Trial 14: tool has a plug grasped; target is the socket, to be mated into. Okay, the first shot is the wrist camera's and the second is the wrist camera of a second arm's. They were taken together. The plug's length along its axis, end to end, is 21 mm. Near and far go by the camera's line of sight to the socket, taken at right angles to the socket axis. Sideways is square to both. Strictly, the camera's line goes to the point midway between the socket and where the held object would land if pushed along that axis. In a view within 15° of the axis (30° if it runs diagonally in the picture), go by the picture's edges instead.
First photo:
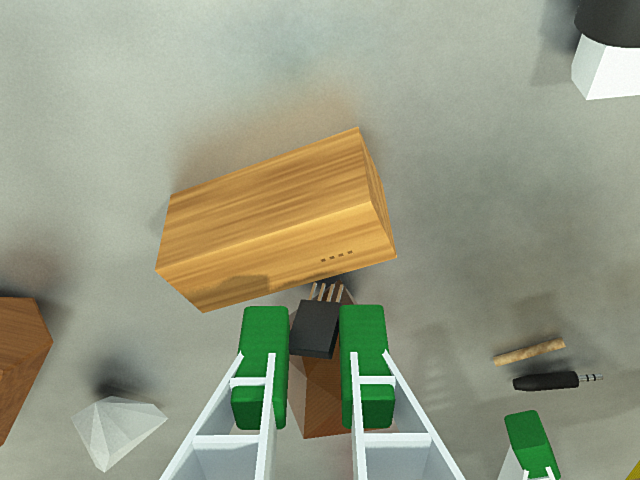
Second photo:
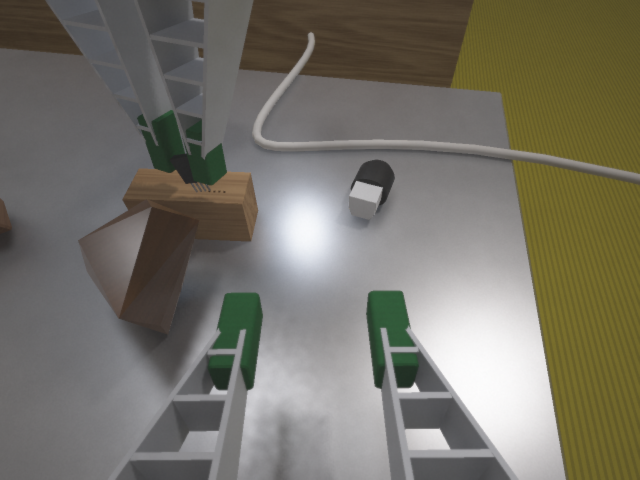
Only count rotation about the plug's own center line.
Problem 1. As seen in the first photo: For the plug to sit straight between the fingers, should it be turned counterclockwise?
no
